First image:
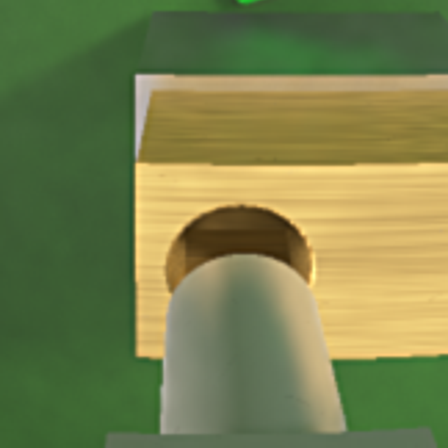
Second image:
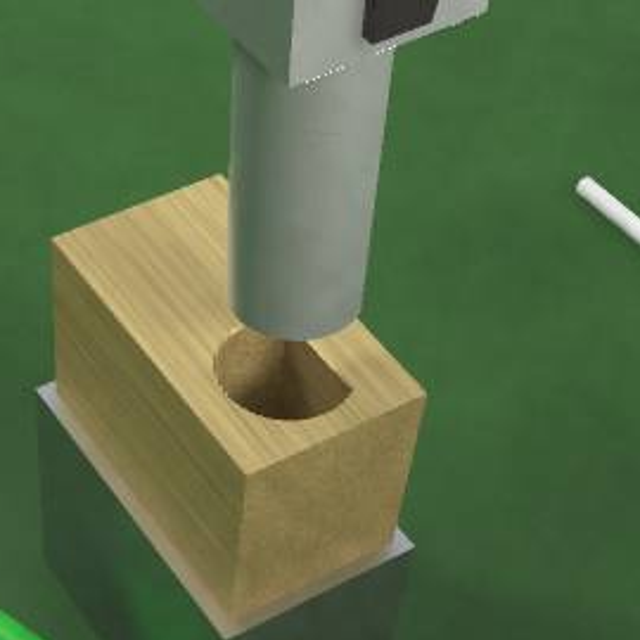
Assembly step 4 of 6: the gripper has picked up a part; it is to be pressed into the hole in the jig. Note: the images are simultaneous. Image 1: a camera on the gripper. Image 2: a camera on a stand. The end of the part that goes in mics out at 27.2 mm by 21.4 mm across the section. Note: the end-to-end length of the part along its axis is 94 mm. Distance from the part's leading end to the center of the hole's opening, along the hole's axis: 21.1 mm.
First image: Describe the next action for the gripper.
It's lined up and straight, so guide it straight in.
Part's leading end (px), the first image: (242, 321)
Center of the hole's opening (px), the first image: (240, 270)
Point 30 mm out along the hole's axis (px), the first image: (243, 346)
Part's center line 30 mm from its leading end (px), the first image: (250, 407)
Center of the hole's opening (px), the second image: (285, 366)
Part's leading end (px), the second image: (294, 291)
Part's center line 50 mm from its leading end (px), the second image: (312, 73)
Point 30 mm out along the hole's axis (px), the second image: (299, 256)
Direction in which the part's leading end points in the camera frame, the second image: [0.00, 0.61, 0.79]
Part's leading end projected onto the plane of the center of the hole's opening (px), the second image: (284, 366)
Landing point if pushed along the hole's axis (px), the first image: (240, 270)
